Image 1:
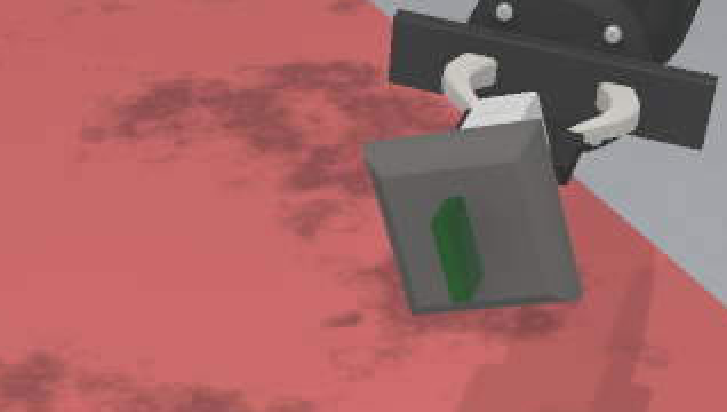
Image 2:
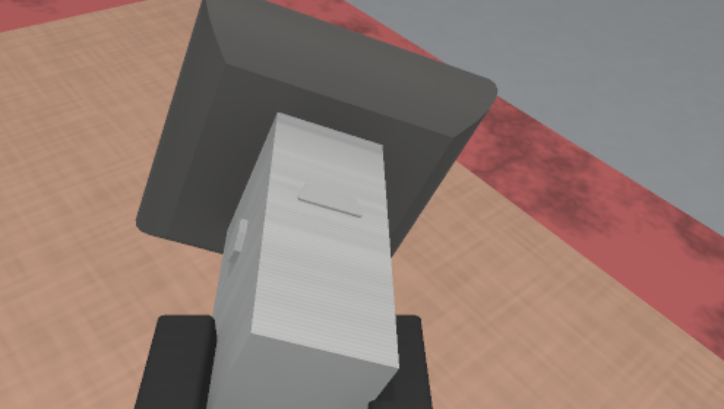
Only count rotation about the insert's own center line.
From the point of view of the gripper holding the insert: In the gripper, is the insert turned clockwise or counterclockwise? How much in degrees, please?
Clockwise, 21°
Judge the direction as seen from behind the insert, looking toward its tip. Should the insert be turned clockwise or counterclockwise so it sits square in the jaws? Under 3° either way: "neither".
Counterclockwise
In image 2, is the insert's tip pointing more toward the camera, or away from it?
Away
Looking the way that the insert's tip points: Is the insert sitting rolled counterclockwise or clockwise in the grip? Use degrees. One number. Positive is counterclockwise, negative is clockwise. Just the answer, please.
-21
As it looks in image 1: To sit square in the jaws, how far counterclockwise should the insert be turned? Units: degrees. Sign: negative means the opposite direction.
-21
